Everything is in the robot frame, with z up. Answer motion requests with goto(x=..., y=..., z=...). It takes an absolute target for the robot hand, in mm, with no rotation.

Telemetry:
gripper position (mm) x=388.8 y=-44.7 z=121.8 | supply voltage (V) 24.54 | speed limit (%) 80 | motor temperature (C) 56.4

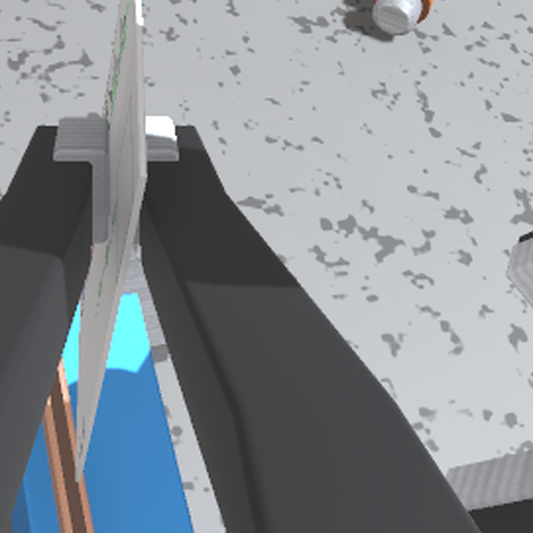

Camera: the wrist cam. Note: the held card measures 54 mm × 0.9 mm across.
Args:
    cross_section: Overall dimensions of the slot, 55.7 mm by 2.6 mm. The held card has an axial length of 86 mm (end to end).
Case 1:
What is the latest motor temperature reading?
56.4 C
